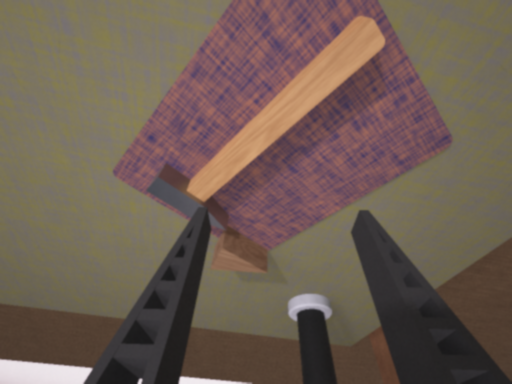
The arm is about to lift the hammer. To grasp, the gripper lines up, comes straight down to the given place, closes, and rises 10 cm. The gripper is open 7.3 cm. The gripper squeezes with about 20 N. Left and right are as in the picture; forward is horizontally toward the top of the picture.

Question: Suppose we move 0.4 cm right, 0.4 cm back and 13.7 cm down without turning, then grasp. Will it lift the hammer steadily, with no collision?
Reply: No
